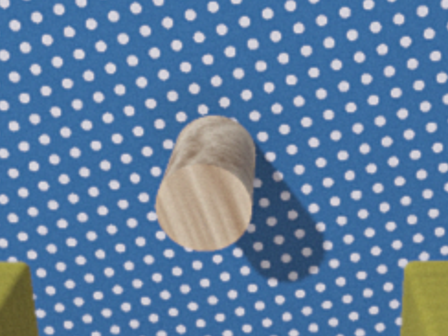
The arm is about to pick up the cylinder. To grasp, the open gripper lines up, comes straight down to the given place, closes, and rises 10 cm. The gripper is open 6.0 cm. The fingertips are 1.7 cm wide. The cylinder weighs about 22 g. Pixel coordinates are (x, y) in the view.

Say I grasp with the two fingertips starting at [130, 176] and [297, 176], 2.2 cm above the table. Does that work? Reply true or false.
true
